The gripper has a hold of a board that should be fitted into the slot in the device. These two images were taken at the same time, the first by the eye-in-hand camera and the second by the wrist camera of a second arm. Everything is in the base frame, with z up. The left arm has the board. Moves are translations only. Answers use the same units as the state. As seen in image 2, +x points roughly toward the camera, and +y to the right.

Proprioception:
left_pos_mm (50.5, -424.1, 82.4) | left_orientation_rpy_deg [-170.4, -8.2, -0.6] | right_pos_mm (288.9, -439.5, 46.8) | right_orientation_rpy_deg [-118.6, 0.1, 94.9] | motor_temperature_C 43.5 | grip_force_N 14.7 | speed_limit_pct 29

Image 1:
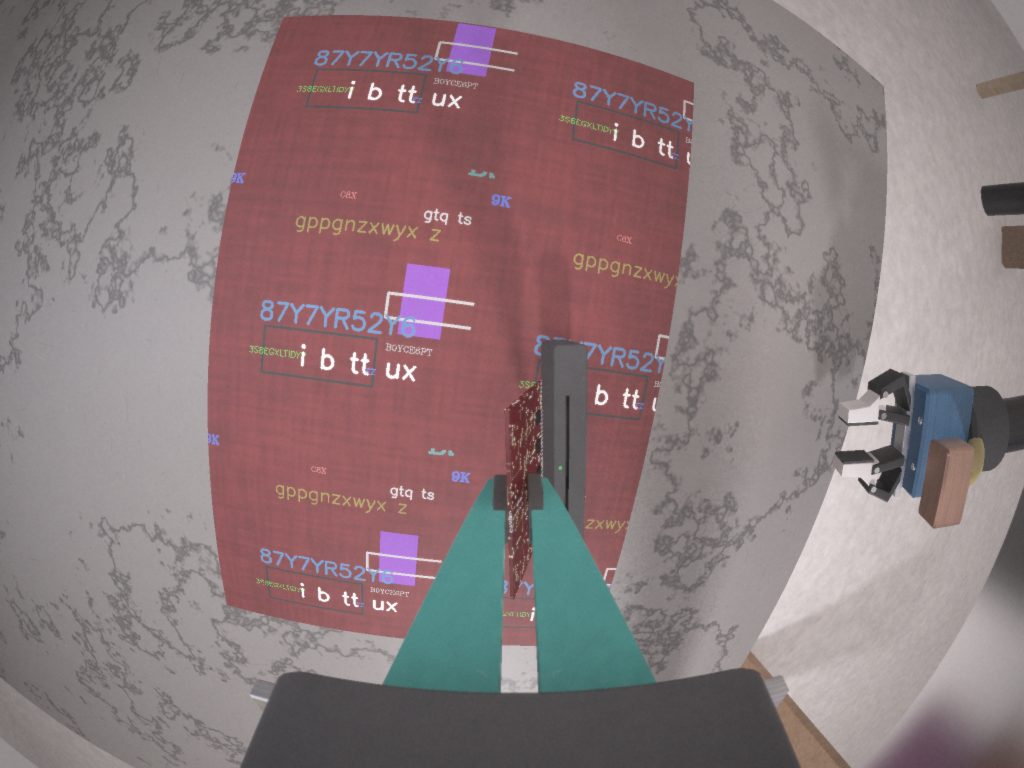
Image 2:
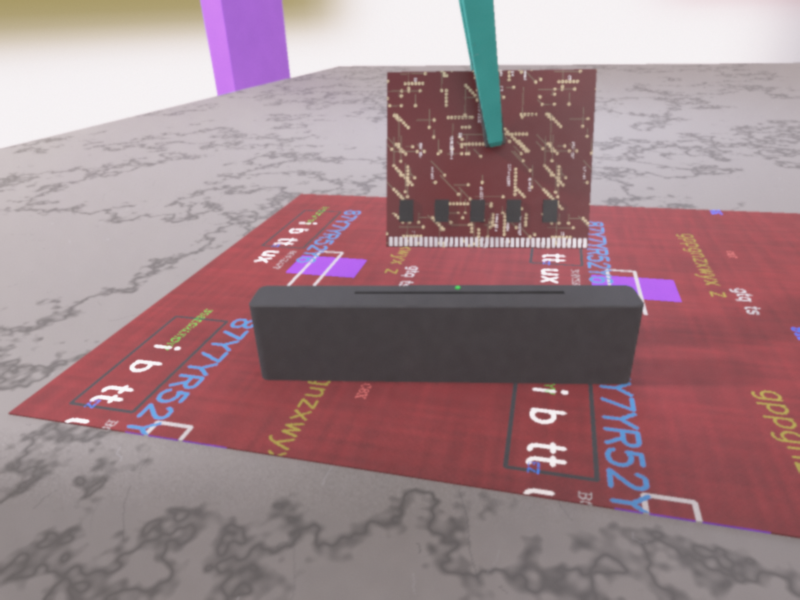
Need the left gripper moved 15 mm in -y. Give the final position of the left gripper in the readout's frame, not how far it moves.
(50.5, -439.1, 82.4)
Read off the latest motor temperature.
43.5 C
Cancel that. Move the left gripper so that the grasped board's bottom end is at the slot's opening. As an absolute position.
(67.3, -435.2, 70.8)
